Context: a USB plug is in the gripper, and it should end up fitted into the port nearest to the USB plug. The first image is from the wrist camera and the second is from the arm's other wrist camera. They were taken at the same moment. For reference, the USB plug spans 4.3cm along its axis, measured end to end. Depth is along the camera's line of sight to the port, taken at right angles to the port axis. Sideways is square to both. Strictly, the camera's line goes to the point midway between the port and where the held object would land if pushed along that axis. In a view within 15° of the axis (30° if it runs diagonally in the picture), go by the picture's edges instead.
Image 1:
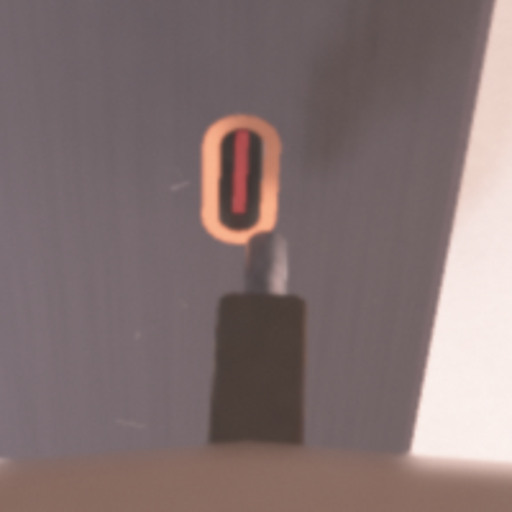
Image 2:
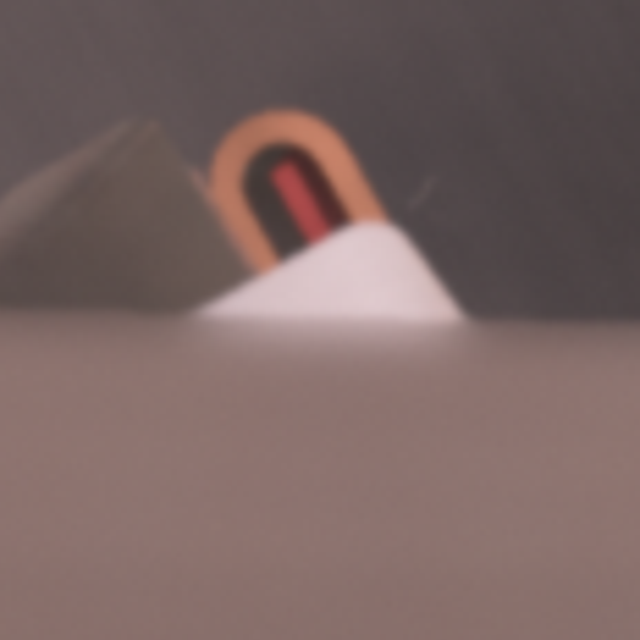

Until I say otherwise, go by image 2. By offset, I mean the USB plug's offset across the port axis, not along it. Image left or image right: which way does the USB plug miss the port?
Image left
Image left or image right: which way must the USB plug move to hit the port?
Image right
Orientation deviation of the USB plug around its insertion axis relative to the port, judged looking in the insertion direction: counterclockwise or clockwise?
counterclockwise
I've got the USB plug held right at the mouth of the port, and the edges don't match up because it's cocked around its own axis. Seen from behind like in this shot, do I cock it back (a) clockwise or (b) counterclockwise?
a
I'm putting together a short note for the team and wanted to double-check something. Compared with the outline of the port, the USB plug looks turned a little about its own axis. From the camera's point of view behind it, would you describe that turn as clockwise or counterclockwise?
Counterclockwise
